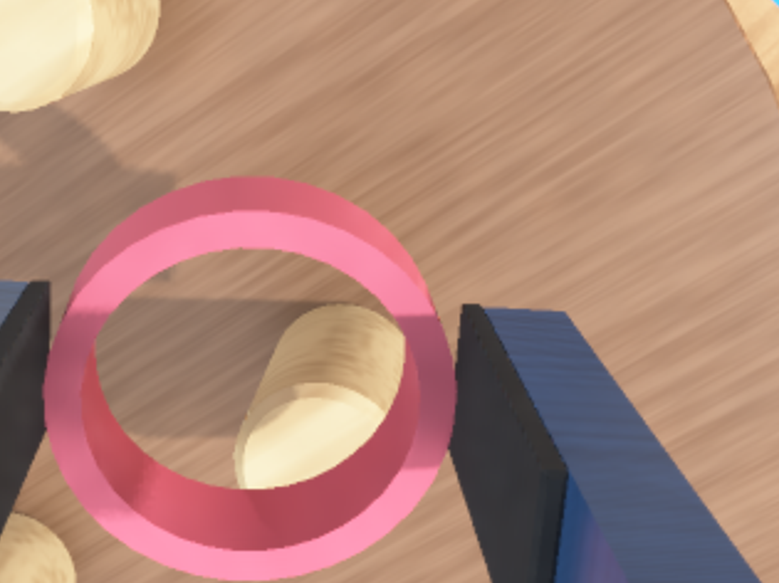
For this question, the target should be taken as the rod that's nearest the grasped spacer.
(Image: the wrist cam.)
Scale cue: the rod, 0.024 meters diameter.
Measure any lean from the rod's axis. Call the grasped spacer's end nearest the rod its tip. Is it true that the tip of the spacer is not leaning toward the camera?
No
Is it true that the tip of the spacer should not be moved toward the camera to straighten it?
Yes
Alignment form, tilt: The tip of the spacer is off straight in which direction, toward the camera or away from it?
The tip is off straight by 2° toward the camera.
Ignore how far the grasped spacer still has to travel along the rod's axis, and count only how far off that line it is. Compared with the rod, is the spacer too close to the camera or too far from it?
Too close
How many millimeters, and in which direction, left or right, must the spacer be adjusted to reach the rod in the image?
12.8 mm, right
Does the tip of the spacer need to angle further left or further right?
Further right
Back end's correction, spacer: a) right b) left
b
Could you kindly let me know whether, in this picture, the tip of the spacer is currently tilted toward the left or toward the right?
The tip is tilted toward the left.
